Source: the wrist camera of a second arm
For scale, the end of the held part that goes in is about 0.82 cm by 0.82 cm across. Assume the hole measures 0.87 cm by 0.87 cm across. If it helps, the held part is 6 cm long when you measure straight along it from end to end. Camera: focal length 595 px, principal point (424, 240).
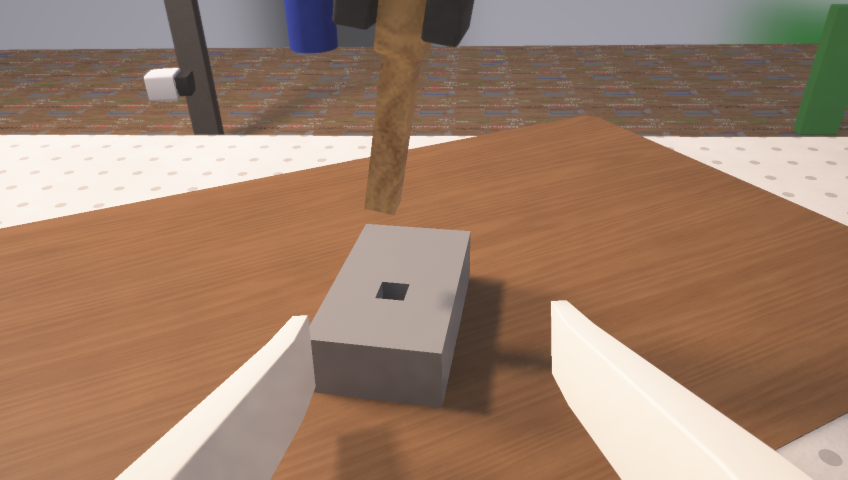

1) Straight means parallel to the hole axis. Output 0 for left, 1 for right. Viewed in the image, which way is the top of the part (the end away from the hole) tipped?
1

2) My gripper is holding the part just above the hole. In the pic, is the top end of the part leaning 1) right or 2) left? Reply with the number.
1

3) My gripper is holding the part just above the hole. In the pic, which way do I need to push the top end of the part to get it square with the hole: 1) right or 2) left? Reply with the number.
2

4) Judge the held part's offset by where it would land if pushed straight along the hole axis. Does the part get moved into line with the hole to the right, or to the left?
right

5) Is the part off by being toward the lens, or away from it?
Toward the lens, 2 mm.

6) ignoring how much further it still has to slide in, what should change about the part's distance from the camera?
make it farther

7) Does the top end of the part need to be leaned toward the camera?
No

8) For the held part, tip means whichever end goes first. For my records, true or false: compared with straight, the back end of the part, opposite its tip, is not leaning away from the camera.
True
